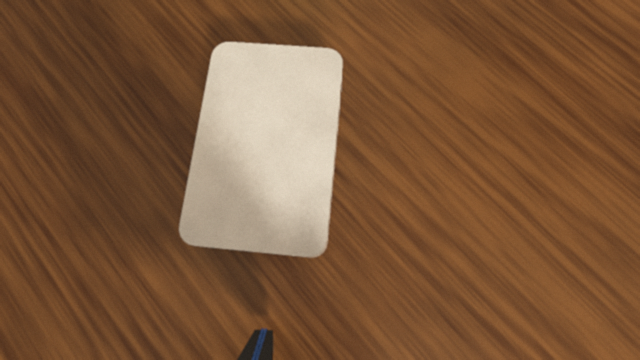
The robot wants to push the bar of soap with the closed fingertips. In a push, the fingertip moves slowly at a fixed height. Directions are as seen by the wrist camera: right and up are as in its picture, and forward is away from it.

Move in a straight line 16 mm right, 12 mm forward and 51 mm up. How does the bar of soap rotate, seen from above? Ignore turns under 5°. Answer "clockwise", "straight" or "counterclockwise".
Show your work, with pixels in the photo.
The push goes from (264, 336) to (308, 194).
In the photo, it goes mostly up.
The center of mass is at (270, 150).
The push's line passes right of the center of mass.
Pushing up, right of the center of mass, turns it counterclockwise.
Answer: counterclockwise
